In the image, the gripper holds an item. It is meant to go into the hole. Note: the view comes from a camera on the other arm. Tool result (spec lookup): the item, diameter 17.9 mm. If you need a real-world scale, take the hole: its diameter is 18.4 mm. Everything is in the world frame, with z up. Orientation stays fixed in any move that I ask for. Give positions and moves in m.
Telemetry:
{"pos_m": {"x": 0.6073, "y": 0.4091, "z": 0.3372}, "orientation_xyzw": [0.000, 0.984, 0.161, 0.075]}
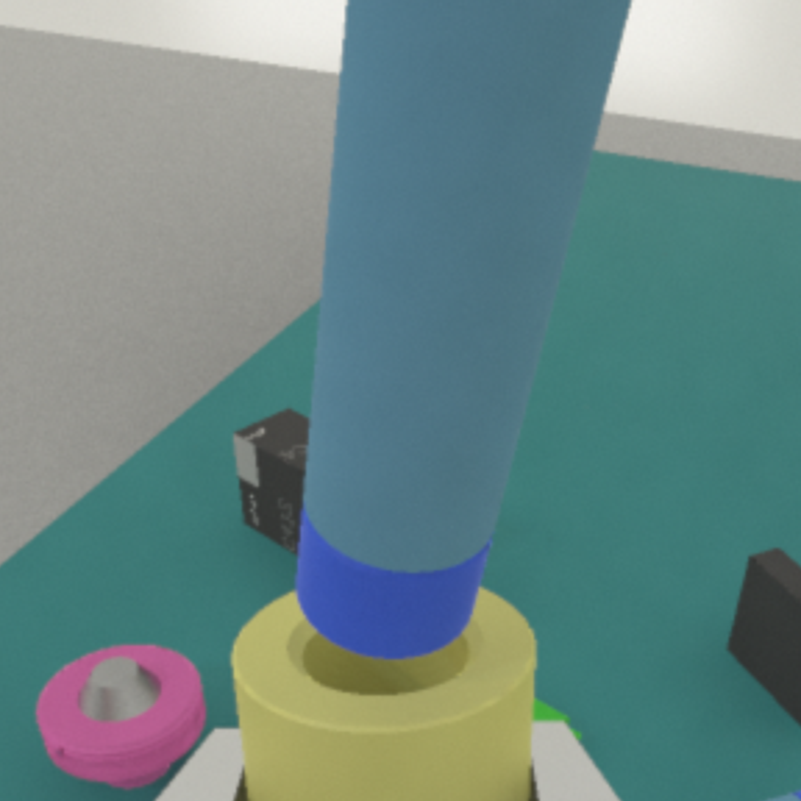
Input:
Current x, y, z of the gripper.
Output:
{"x": 0.6073, "y": 0.4091, "z": 0.3372}
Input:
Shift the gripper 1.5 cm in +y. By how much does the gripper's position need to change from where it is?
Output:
{"x": 0.0000, "y": 0.0150, "z": 0.0000}
